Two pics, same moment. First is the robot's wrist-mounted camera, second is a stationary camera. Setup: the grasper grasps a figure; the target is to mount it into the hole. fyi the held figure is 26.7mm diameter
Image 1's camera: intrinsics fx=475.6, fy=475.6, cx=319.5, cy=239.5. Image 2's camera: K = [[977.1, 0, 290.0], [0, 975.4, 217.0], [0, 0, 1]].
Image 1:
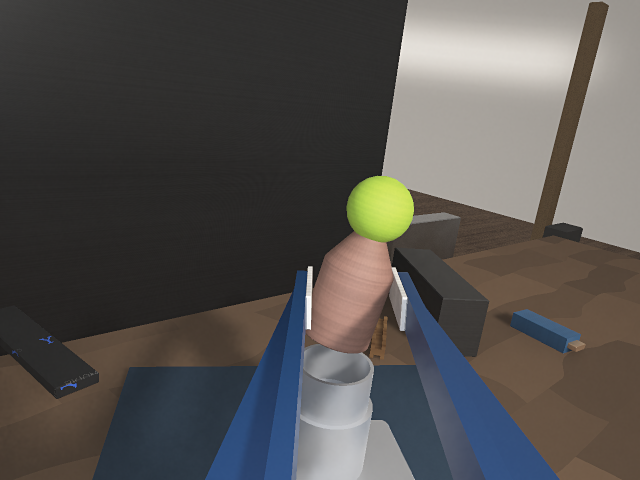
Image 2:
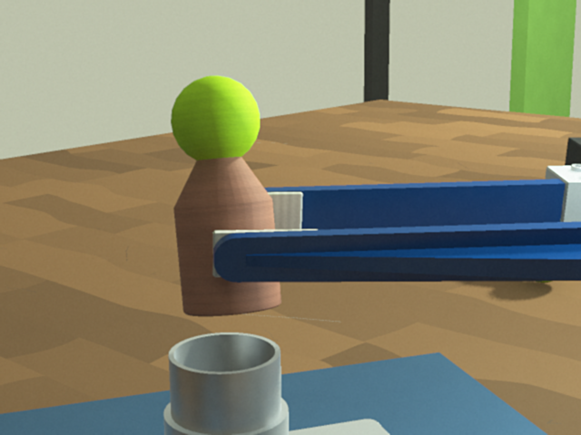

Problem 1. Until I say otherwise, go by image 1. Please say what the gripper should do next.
Tilt the figure's top 11° left and 4° towards the camera, pivoting on its leading end. Move the figure 1.6 mm right and 2.5 mm away from the camera. Then push it straight in.
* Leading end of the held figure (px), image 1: [334, 335]
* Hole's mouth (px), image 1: [335, 362]
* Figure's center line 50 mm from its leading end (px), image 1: [378, 212]
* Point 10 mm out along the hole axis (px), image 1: [338, 340]
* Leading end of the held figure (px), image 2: [232, 308]
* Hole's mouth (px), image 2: [224, 352]
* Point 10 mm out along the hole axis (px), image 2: [223, 317]
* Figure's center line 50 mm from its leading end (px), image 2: [215, 125]
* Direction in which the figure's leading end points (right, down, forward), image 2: [0.09, 1.00, 0.05]
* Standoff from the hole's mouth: 13.2 mm
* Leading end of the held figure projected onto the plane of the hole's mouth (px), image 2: [233, 354]
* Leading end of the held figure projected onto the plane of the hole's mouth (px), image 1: [330, 365]
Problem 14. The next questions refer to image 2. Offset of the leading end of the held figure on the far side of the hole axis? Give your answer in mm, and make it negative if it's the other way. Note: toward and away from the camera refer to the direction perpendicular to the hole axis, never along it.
-1.7
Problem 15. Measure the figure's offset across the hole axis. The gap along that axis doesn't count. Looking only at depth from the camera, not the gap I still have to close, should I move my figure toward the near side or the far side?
Toward the far side.
